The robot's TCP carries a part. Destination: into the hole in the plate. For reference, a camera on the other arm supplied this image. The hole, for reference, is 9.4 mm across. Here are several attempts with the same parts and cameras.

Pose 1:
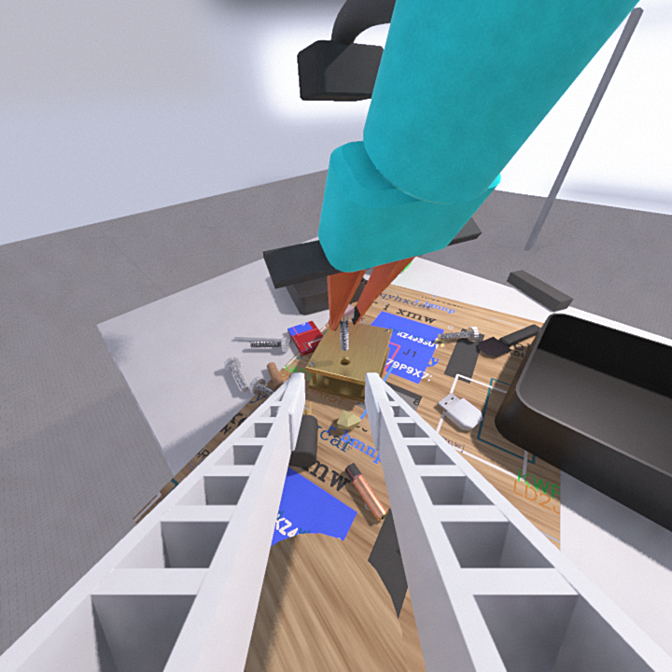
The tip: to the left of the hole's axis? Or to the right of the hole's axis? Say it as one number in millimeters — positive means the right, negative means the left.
0.0

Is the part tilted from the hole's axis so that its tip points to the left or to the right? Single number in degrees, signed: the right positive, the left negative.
0.0

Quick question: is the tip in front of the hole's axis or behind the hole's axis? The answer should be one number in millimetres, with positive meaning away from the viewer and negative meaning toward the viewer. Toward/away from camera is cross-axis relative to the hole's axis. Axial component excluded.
0.0

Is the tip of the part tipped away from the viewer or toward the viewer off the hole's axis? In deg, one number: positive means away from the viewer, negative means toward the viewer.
0.0
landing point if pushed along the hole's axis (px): (344, 361)
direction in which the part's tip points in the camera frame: [0.04, 0.74, 0.67]

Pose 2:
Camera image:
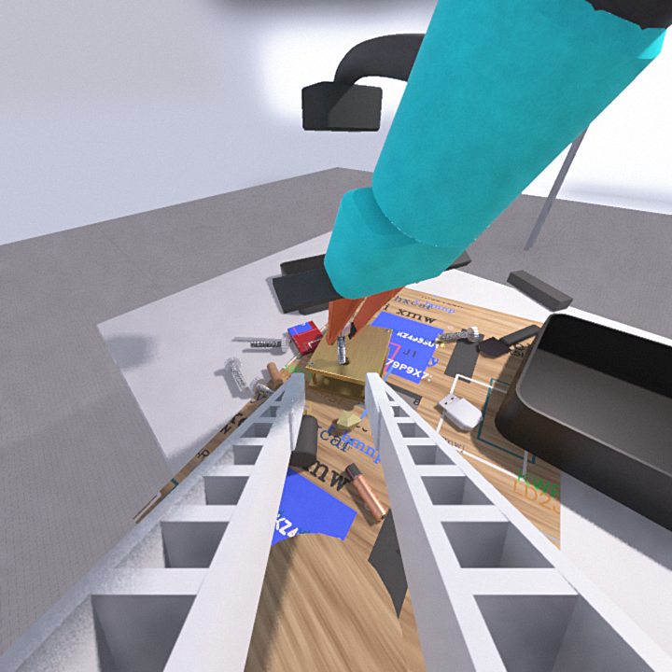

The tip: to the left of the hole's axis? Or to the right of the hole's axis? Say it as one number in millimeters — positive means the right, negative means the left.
-3.2

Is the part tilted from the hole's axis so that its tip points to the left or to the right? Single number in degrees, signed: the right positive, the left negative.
0.0

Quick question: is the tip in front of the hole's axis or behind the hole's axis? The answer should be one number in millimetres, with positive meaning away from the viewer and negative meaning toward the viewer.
-1.9

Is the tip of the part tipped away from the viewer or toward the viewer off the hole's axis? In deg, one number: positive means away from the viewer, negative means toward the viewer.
0.0
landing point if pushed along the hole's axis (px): (341, 362)
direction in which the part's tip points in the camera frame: [0.04, 0.74, 0.67]

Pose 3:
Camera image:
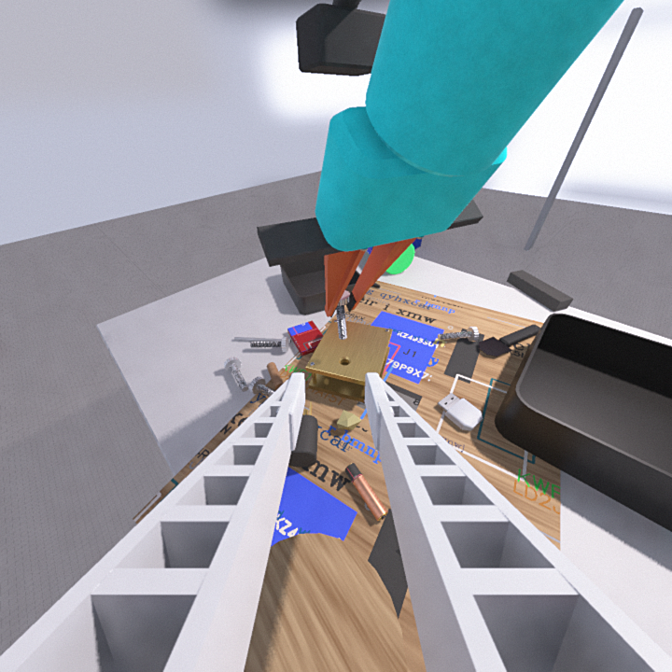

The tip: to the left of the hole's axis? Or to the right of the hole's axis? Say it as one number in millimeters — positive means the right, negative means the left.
-1.3

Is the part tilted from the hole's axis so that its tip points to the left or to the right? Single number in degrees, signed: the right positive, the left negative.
+3.2

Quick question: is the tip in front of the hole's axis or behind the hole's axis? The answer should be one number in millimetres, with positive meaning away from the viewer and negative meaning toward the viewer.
+3.3

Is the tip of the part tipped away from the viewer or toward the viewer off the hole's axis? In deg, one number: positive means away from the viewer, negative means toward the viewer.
-3.1
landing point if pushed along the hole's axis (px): (343, 358)
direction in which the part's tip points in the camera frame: [0.09, 0.77, 0.63]

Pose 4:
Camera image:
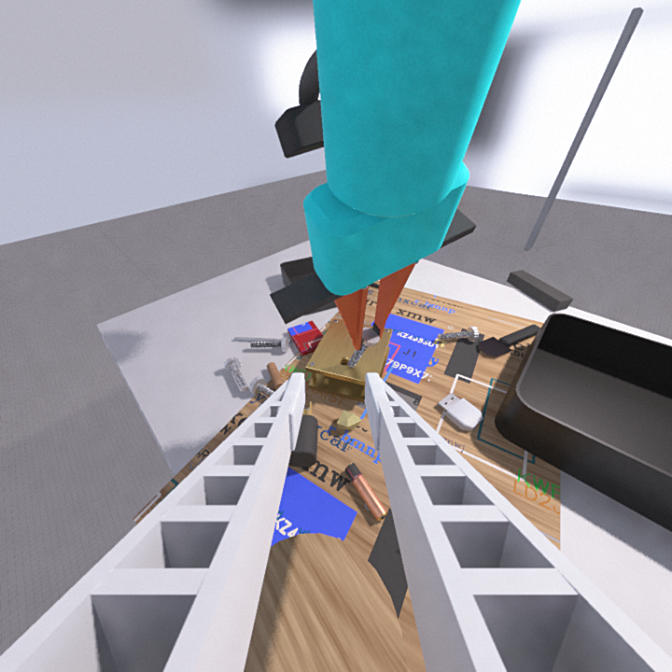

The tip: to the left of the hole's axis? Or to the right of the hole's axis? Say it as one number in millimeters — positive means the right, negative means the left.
+6.7

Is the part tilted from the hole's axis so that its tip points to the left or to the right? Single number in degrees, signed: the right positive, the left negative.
-20.7

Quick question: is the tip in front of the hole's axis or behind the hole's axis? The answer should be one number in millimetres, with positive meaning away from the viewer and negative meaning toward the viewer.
-6.2

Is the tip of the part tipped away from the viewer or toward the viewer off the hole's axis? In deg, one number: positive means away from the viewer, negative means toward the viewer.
+6.4
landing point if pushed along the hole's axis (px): (351, 365)
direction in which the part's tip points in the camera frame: [-0.32, 0.62, 0.72]

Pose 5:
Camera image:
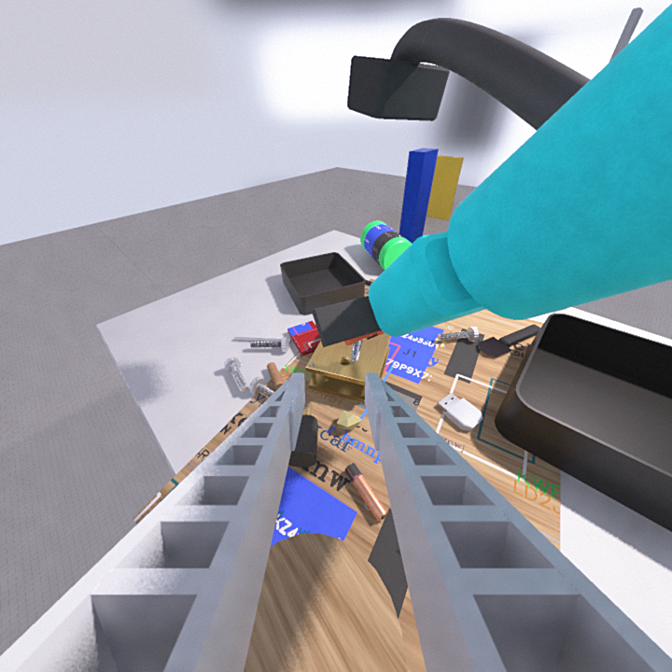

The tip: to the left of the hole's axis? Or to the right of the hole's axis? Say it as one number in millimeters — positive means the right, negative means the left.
+9.8

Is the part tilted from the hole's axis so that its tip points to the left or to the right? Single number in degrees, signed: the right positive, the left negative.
-6.8

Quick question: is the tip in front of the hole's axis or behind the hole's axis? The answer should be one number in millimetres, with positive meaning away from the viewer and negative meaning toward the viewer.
-0.9

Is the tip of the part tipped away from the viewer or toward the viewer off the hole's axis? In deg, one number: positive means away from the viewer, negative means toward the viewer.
+8.2
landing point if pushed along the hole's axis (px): (354, 361)
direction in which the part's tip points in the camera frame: [-0.08, 0.63, 0.77]

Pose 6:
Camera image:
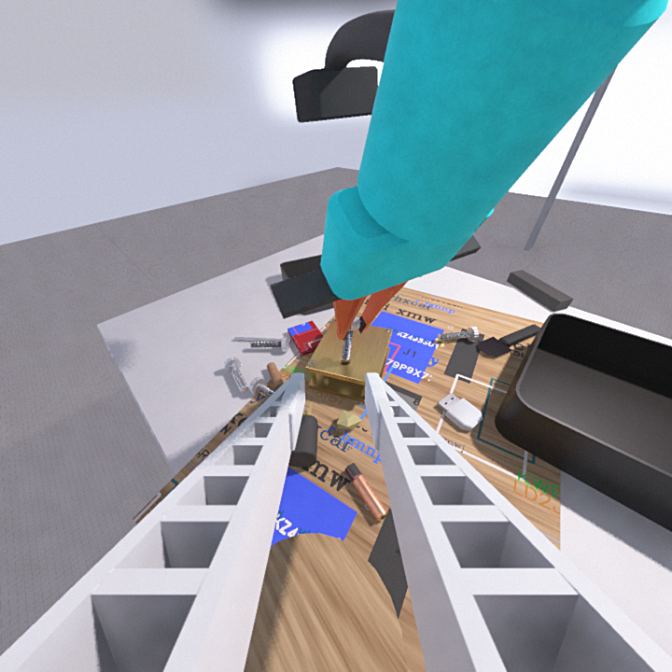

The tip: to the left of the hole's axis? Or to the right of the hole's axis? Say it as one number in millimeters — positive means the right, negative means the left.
+0.6

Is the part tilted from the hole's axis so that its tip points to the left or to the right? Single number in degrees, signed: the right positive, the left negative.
-6.5

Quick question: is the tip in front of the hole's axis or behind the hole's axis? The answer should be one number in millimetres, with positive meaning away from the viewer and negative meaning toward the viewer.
-2.5

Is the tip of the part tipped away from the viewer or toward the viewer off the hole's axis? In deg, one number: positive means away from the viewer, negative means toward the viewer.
-3.8
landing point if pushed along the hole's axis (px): (345, 362)
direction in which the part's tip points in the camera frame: [-0.08, 0.78, 0.62]

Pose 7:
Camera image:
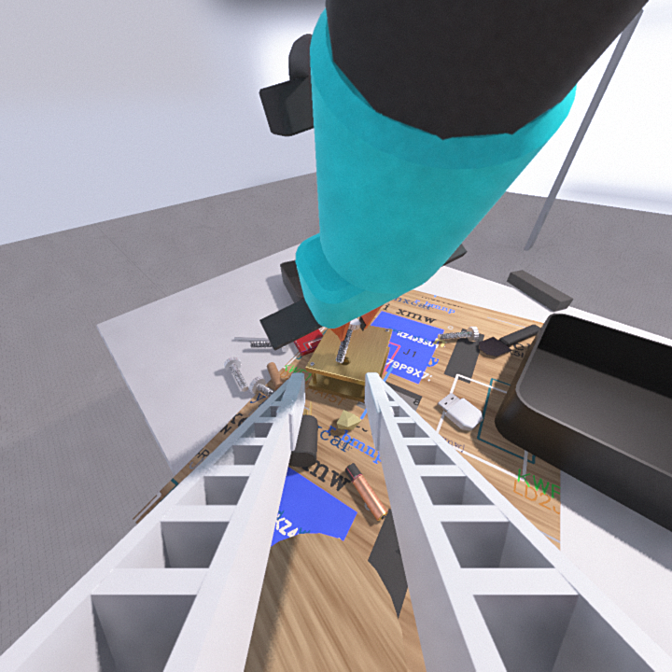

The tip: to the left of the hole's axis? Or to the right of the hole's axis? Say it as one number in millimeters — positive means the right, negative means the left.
-5.7

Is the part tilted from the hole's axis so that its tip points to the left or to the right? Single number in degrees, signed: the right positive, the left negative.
-15.9

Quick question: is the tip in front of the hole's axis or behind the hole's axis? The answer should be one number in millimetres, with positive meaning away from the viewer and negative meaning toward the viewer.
-2.8

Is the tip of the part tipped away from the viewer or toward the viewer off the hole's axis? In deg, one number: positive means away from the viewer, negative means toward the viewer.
-13.7
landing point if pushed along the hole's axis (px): (339, 363)
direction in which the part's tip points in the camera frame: [-0.24, 0.85, 0.47]
